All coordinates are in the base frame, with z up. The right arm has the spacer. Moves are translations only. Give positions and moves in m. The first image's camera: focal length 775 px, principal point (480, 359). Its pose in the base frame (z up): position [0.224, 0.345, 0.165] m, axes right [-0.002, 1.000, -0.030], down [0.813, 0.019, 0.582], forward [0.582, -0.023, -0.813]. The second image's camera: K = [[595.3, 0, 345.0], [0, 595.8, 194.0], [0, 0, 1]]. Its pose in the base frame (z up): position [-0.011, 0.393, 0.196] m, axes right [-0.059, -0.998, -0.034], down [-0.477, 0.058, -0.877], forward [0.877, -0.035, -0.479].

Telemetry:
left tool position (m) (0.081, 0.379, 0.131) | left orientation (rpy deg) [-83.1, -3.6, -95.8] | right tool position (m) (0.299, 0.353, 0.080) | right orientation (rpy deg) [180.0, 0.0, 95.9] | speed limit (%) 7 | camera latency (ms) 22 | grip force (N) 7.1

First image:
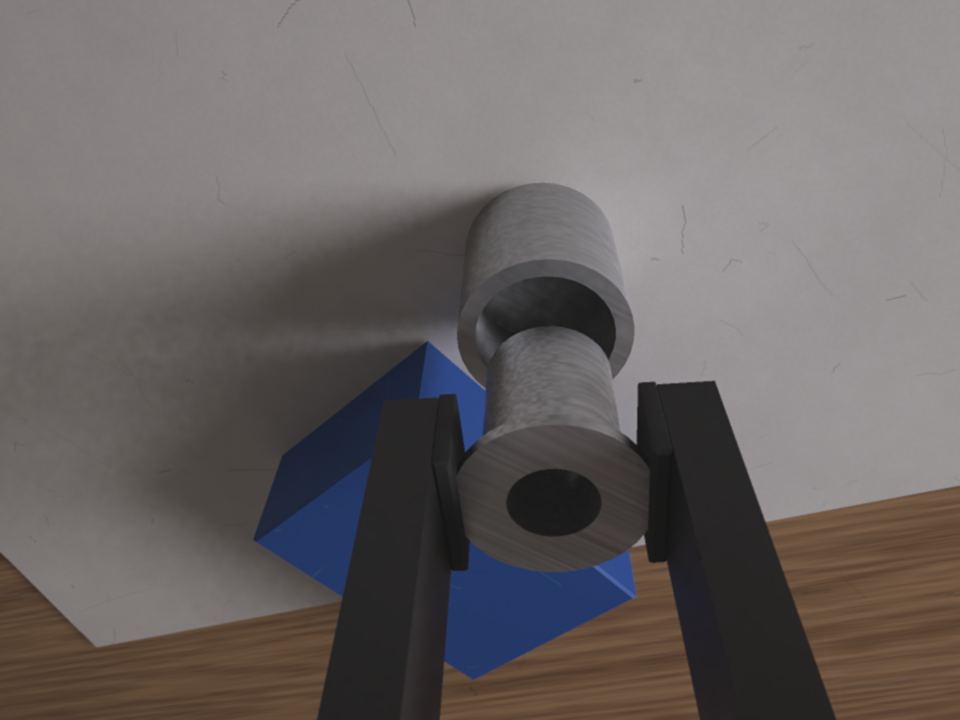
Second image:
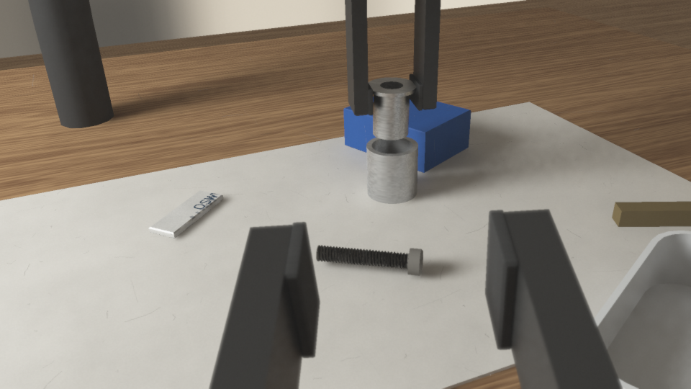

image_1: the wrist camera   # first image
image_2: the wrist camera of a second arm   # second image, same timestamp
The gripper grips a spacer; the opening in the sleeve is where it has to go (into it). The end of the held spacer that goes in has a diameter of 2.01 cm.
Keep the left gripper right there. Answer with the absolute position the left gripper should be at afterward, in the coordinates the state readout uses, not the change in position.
(0.081, 0.379, 0.131)
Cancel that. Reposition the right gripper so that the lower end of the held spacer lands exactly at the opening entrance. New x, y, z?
(0.295, 0.352, 0.074)
